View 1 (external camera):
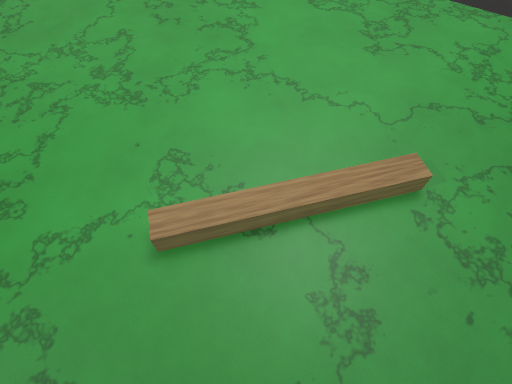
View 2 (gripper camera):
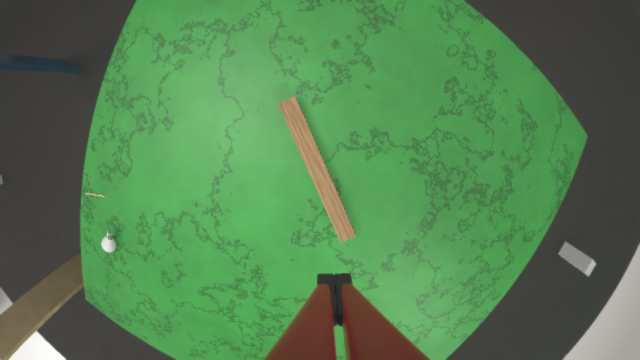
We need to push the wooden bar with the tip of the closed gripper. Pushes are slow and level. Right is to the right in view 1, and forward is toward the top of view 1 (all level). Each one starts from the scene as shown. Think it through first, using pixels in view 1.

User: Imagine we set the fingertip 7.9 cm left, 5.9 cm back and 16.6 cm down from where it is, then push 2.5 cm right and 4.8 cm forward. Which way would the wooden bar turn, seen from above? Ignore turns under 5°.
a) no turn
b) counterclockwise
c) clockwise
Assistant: Center of mass: [294, 199]
Path: [109, 303] to [174, 217]
Looking along the push, its line passes 5.7 cm left of the center of mass.
Pushing on the left turns it clockwise.
Answer: c

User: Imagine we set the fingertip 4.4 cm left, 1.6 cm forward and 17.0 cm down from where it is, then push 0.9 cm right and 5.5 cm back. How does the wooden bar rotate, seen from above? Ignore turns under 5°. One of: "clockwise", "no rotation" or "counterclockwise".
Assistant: Center of mass: [294, 199]
Path: [197, 182] to [203, 265]
Looking along the push, its line passes 5.8 cm right of the center of mass.
Pushing on the right turns it counterclockwise.
Answer: counterclockwise

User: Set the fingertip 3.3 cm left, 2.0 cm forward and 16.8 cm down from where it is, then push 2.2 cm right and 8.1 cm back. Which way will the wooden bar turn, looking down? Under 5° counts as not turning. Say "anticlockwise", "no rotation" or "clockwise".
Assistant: Center of mass: [294, 199]
Path: [215, 175] to [247, 309]
Looking along the push, its line passes 4.4 cm right of the center of mass.
Pushing on the right turns it counterclockwise.
Answer: anticlockwise
